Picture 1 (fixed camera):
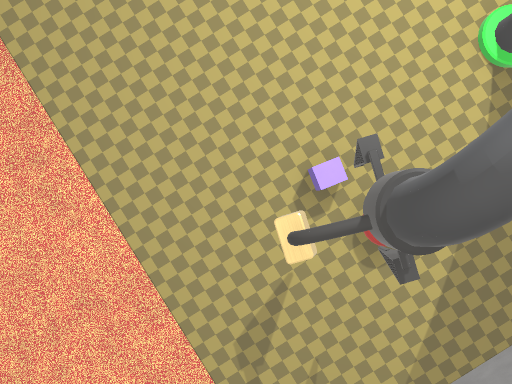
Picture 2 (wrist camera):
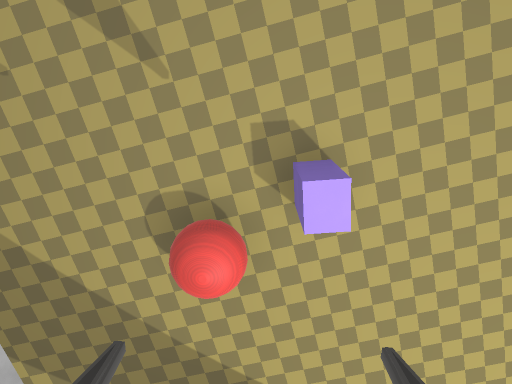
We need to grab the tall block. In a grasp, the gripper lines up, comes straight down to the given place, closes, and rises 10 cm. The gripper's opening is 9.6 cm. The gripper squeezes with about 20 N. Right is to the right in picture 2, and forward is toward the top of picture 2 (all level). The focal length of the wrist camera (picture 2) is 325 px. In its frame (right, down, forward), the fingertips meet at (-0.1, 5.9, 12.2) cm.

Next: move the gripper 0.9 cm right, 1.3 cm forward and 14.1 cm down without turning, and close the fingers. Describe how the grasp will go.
A finger hits the tall block on the way in.

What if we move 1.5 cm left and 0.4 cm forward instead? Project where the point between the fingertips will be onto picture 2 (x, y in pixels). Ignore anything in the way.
(214, 339)

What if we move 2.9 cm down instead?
(254, 301)

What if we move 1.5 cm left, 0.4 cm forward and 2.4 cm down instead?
(221, 301)

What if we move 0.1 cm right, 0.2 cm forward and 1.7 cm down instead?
(257, 314)

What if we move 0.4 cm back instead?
(252, 358)

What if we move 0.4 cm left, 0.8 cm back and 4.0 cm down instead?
(246, 301)

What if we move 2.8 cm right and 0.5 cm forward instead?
(328, 338)
